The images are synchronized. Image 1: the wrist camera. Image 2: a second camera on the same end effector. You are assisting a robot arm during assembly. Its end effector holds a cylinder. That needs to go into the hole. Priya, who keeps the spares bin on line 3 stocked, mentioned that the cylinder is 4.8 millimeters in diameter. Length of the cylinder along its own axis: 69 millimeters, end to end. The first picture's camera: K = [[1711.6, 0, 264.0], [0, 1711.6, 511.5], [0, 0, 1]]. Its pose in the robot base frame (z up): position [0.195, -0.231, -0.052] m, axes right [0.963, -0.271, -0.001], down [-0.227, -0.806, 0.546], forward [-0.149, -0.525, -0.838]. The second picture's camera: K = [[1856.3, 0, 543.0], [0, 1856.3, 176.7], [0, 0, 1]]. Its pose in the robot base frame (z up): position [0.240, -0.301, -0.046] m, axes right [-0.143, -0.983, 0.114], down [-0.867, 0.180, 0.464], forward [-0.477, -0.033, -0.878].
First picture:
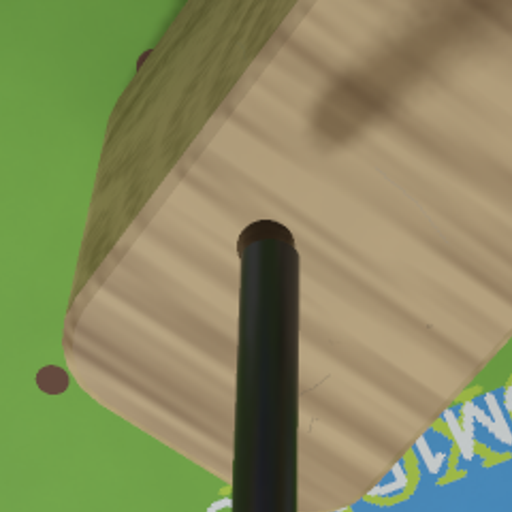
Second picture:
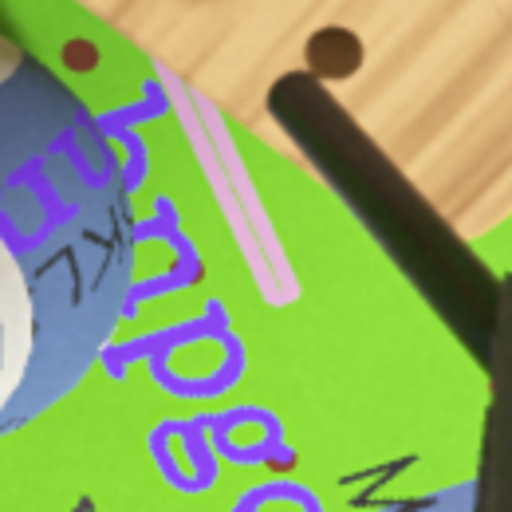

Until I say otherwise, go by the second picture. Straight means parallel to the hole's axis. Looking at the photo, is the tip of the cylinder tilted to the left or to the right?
To the left.

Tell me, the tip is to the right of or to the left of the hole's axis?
left

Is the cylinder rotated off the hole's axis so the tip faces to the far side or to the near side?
near side

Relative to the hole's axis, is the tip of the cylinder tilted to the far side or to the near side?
near side
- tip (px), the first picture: [270, 257]
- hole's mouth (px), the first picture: [265, 246]
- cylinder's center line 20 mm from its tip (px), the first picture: [265, 456]
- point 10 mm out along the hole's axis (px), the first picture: [265, 297]
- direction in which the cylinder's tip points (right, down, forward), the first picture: [0.02, -0.82, 0.57]
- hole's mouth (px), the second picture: [334, 53]
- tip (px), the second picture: [292, 95]
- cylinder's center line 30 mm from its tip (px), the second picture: [464, 292]
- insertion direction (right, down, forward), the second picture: [-0.11, -0.46, 0.88]
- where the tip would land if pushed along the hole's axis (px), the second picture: [293, 47]
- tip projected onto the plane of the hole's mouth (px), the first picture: [270, 210]

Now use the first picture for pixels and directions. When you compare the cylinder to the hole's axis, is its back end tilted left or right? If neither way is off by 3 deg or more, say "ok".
ok

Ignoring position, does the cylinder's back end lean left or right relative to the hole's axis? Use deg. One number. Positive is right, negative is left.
-1

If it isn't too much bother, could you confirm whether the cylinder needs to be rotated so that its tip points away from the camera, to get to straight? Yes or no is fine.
Yes

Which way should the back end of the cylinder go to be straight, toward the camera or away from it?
Toward the camera, by 22°.
